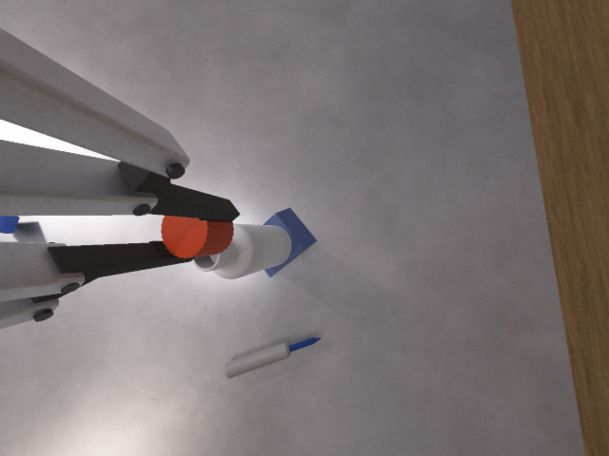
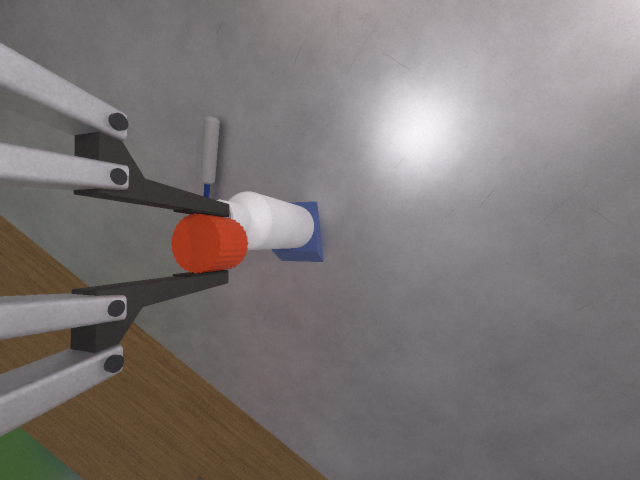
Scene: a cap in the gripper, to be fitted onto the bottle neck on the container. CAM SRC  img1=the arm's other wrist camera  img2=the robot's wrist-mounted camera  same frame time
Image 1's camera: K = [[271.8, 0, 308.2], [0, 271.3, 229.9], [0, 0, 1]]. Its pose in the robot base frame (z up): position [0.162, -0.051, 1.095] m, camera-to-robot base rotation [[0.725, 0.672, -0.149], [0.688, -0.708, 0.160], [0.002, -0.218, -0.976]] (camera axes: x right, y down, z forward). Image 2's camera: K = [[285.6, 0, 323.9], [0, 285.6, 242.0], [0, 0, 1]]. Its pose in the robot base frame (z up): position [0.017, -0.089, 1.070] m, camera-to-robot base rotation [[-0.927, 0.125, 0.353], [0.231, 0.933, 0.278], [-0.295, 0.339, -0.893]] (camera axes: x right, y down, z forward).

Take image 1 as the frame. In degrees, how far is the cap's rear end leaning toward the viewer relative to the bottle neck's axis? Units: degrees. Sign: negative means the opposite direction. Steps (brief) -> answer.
If it were straight, the cap would be seen about 35° from end-on
It's seen about 36° from end-on
Its rear end leans 36 - 35 = 1° away from the viewer, so its leading end points toward the viewer
Final answer: -1
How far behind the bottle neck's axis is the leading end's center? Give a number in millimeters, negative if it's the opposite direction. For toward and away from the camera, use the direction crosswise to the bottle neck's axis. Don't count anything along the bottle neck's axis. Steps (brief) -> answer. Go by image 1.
Image 1: leading end at (212, 230), bottle neck at (205, 254)
Image 2: leading end at (225, 243), bottle neck at (218, 217)
Let g be the gap along the axis, d the offset away from image 1's camera, and s the offset downward in image 1
s ≈ -12.0 mm
In image 1 it looks -4.8 mm out along the axis: 0.59 g + 0.8 d + 0.05 s = -4.8
In image 2 it looks -4.2 mm out along the axis: 0.62 g - 0.38 d + 0.68 s = -4.2
Solving: g = 2.2 mm, d = -6.9 mm
Final answer: -6.9
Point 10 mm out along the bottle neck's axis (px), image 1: (191, 256)
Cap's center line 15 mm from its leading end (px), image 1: (191, 229)
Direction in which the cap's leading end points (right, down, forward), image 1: [0.29, 0.01, 0.96]
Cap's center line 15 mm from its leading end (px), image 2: (203, 243)
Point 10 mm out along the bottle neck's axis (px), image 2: (204, 215)
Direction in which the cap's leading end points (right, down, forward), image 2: [0.29, 0.01, 0.96]
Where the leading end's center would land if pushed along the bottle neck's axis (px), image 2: (228, 243)
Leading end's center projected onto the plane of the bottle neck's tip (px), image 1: (215, 230)
